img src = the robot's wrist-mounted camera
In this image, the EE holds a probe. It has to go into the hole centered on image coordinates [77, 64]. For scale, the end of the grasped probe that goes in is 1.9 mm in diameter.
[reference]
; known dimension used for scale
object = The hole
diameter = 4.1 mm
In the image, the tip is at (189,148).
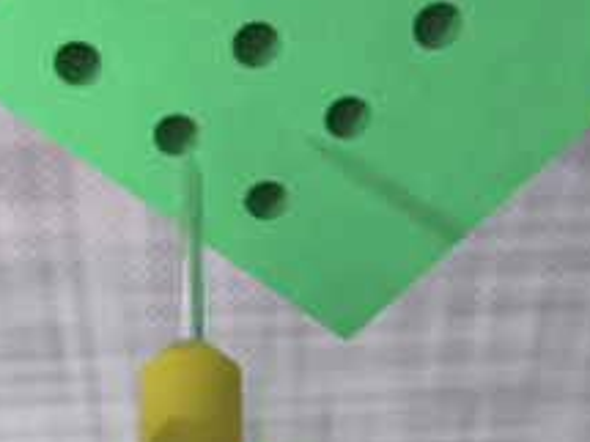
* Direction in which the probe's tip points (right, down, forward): [0.00, -0.90, 0.44]
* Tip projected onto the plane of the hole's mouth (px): (187,98)
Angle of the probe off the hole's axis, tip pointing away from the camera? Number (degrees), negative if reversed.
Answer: -22
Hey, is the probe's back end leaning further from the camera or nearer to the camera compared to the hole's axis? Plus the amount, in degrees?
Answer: Further, 22 degrees
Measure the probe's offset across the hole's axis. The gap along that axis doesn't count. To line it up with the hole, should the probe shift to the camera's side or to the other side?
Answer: the camera's side
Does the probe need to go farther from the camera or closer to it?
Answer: Closer to the camera, by 2.6 mm.
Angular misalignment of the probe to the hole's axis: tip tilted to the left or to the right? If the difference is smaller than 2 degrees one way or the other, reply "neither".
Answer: neither
